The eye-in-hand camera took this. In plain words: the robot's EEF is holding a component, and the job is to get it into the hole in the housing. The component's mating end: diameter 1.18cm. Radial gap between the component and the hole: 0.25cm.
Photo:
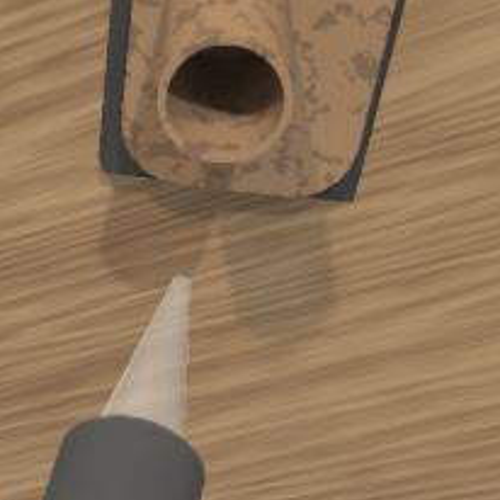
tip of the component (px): (181, 282)
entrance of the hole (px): (225, 102)
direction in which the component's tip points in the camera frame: [0.20, -0.79, 0.57]
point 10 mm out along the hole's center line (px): (224, 138)
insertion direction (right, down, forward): [0.05, -0.73, 0.68]
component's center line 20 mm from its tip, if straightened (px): (175, 380)
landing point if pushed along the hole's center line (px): (189, 166)
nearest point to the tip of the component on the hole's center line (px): (222, 215)
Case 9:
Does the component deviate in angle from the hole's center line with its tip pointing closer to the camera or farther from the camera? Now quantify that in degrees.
7 deg closer
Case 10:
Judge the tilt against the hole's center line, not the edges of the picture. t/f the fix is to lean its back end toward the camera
true
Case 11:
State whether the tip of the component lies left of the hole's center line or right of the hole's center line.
left
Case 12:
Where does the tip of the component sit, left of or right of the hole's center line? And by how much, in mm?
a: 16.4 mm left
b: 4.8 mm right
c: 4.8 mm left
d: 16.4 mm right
c
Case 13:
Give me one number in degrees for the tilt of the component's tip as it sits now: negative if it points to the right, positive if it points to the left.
-8°
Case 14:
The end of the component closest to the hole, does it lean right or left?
It leans right.
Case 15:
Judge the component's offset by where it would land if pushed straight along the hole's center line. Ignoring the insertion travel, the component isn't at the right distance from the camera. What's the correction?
Bring it closer to the camera.
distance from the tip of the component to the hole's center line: 11.5 mm
